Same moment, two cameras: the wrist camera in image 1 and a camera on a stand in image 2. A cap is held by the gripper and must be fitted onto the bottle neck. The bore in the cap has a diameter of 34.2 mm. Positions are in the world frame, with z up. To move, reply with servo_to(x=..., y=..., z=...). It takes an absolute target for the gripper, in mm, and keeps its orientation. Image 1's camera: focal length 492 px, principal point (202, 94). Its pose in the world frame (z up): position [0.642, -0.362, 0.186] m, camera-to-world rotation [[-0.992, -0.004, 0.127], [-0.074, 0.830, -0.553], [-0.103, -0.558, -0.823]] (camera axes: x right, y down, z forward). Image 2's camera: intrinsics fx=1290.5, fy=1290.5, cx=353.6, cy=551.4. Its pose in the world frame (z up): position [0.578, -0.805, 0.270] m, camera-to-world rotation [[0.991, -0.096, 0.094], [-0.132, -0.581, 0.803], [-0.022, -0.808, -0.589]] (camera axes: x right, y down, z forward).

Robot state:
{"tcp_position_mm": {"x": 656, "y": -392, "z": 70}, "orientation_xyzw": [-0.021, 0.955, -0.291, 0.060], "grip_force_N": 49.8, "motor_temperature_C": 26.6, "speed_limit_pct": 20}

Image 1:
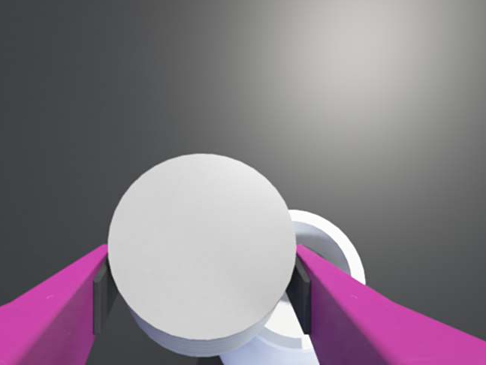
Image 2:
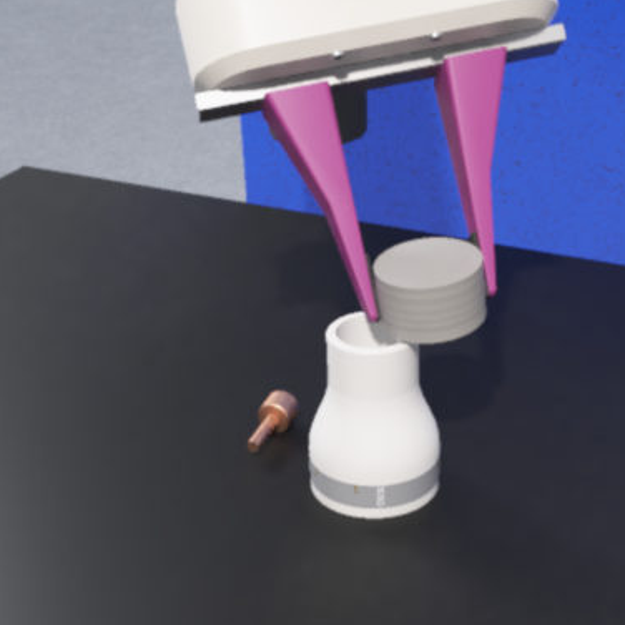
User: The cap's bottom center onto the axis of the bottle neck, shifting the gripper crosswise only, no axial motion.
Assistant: servo_to(x=634, y=-392, z=70)
